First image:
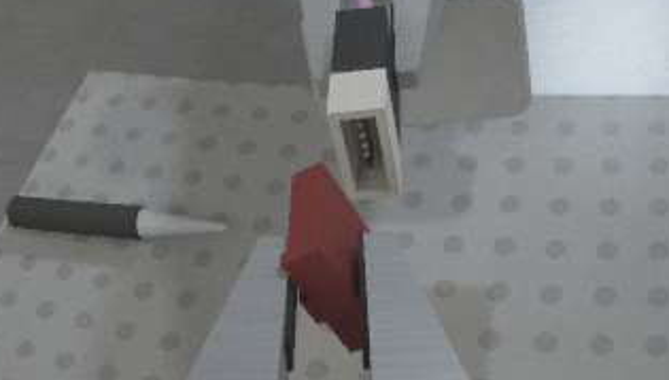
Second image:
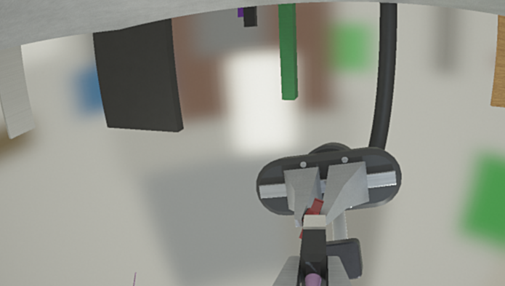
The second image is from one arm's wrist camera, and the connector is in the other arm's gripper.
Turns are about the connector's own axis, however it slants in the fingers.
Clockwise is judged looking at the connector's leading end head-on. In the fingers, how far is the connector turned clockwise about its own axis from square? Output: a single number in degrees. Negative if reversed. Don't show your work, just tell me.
27

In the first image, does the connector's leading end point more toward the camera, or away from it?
away

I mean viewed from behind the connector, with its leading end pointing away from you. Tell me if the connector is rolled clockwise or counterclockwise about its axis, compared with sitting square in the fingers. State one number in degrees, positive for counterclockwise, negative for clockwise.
27
